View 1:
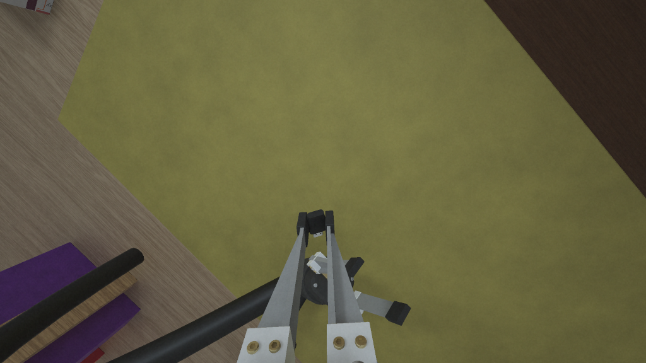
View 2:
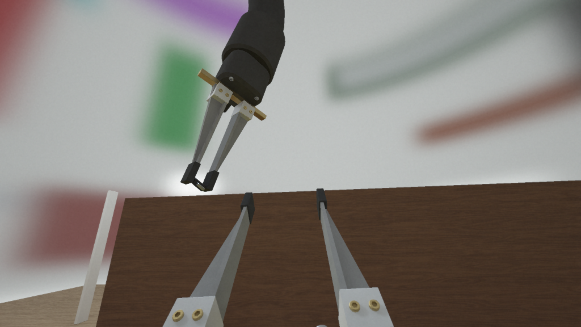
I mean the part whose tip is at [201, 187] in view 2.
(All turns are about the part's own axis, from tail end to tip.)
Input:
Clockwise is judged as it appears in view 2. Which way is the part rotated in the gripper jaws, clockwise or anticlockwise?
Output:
Clockwise

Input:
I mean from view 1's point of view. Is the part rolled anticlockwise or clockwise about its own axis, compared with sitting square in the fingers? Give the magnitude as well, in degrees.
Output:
Anticlockwise, 17 degrees
